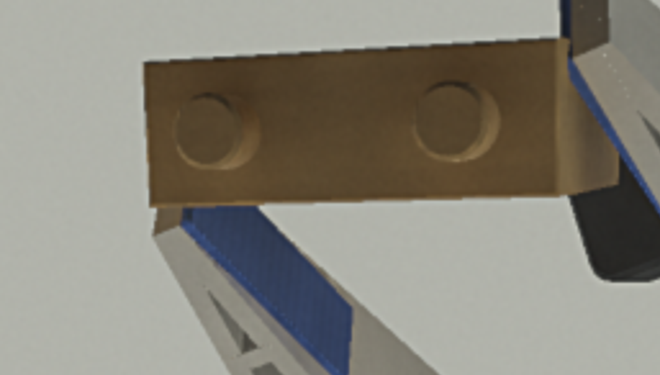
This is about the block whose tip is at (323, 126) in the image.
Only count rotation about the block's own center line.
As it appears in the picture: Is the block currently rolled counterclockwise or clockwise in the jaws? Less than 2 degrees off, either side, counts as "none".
clockwise
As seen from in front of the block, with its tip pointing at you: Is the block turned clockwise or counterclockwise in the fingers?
clockwise
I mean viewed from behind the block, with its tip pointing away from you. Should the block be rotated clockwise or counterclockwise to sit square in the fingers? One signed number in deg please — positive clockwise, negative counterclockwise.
19
